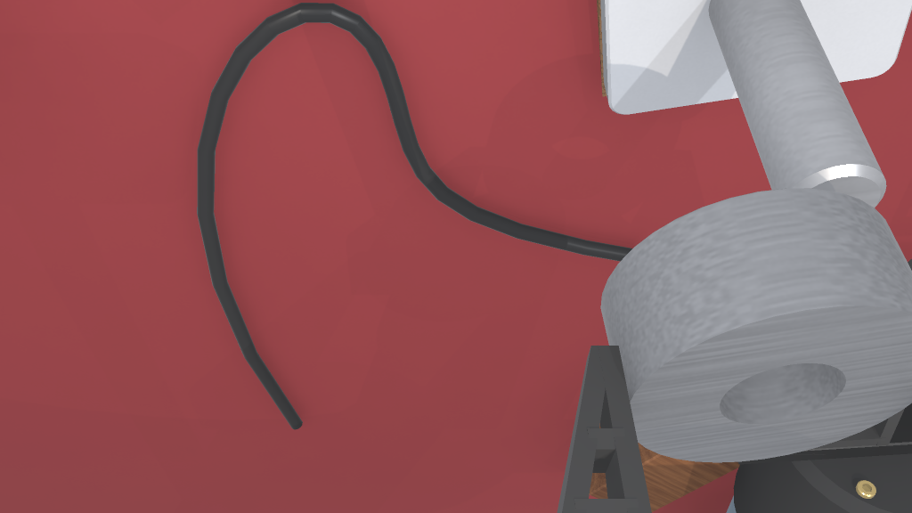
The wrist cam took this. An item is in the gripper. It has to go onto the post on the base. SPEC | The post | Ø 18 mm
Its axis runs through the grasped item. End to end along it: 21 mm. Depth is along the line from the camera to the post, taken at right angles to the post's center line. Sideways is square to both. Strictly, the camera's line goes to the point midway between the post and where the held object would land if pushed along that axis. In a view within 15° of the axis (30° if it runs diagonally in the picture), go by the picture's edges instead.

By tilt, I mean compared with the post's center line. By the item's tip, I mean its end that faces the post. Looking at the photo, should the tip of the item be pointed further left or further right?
It should be pointed further right.
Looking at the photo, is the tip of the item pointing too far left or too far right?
It's pointing too far left.
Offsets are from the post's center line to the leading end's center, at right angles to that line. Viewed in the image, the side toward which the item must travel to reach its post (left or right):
Right
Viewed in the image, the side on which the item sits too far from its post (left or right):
Left
